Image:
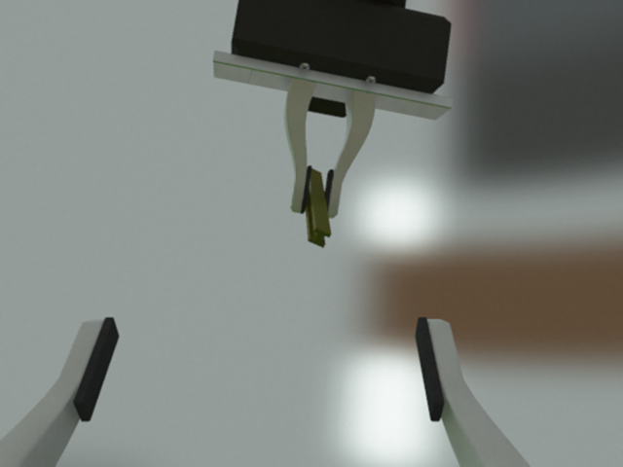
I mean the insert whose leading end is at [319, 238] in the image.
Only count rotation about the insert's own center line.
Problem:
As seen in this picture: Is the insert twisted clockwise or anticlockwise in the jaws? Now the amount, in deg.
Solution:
16° clockwise

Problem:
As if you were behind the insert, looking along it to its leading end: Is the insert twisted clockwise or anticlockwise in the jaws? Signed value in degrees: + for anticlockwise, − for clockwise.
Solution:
+16

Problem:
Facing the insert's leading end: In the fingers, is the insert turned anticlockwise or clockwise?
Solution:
Clockwise
